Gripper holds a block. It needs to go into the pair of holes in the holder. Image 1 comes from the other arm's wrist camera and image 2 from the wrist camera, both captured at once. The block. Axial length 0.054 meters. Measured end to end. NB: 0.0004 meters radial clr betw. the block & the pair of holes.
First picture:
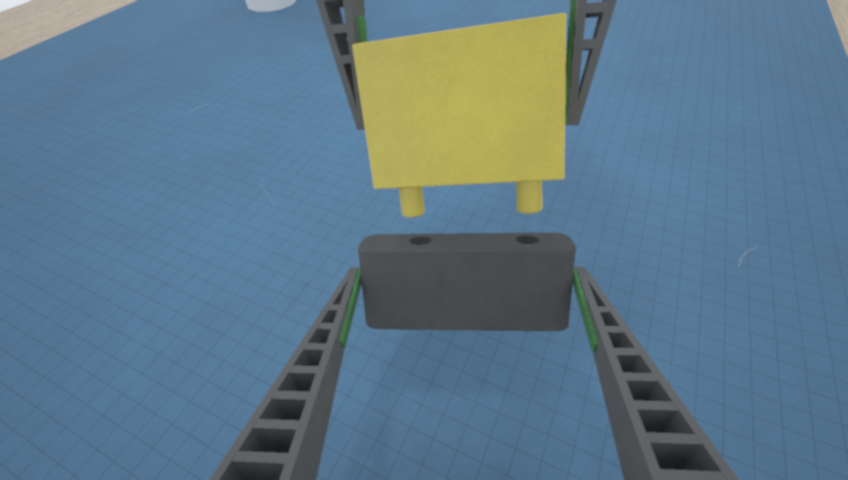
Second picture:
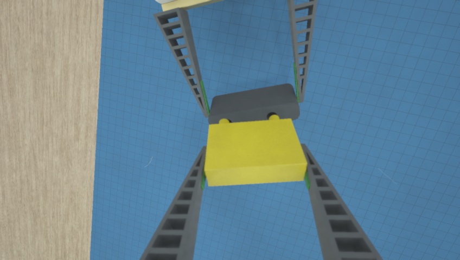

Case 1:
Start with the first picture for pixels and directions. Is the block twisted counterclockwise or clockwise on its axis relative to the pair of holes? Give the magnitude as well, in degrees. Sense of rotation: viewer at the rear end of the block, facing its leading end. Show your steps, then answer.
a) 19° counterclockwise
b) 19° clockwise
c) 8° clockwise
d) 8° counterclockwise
Across its leading end, its midline runs from (403, 214) to (541, 210)
Matched to the pair of holes, that would run from (401, 217) to (540, 207)
So it's rolled about 8° clockwise
Answer: c

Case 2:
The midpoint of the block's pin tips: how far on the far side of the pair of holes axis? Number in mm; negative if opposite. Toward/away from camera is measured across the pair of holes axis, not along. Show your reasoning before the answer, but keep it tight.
The first picture: leading end at (469, 212), pair of holes at (473, 240)
The second picture: leading end at (248, 120), pair of holes at (249, 119)
Let g be the gap along the axis, d the offset away from the first picture's camera, and s the offset to the right in the first picture
s ≈ -1.2 mm
In the first picture it looks 9.1 mm out along the axis: 0.93 g + 0.36 d = 9.1
In the second picture it looks 0.5 mm out along the axis: 0.61 g + 0.78 d + 0.12 s = 0.5
Solving: g = 13.6 mm, d = -9.8 mm
Answer: -9.8

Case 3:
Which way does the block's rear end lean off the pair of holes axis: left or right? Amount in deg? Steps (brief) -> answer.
Leading end at (469, 212)
50 mm back along its center line: (457, 47)
If it were straight, that would be at (468, 46)
The difference has a component of 11.2 px left
At about 3.49 px/mm, that's 11.2 / 3.49 = 3.2 mm
Its rear end leans asin(3.2 / 50) = 4° that way, so its leading end points right
Answer: 4° left
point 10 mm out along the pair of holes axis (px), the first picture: (473, 213)
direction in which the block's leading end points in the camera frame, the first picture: [0.11, 0.93, 0.35]
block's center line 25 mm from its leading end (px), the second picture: (251, 142)
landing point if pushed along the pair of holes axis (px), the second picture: (248, 110)
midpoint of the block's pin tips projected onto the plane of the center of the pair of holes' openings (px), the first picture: (469, 250)
